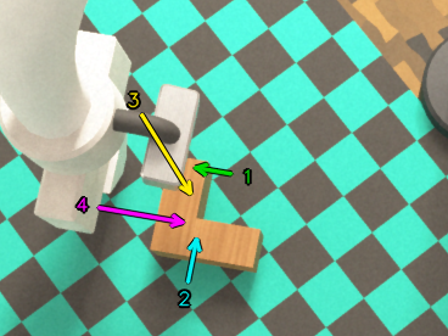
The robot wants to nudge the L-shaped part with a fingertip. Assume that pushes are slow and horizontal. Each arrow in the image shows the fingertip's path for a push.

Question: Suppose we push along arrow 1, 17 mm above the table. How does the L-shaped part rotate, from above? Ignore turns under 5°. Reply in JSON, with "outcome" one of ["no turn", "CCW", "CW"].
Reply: {"outcome": "CCW"}
